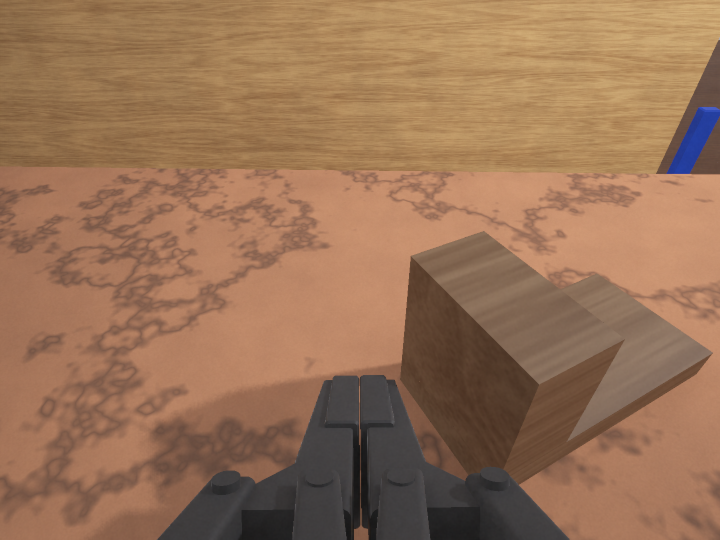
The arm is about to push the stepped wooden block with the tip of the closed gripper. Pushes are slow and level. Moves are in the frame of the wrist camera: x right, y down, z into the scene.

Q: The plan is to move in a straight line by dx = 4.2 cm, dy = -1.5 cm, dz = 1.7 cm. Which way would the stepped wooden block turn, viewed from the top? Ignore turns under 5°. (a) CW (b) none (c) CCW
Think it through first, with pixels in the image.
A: The push goes from (359, 416) to (484, 354).
In the image, it goes mostly right.
The center of mass is at (525, 359). Projected to the push's height, it's at (534, 334).
The push's line passes through the center of mass.
Pushing right, through the center of mass, slides it with almost no turn.
Answer: b

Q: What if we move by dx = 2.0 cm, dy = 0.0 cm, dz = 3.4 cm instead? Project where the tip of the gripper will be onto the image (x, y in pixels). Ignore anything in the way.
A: (413, 385)

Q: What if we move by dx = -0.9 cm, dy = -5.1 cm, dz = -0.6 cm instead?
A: (328, 240)

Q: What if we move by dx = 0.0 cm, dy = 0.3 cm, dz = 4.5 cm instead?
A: (359, 385)

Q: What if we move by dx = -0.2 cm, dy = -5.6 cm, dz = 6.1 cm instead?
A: (355, 239)

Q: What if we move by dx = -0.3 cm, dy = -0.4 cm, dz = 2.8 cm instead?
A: (352, 378)
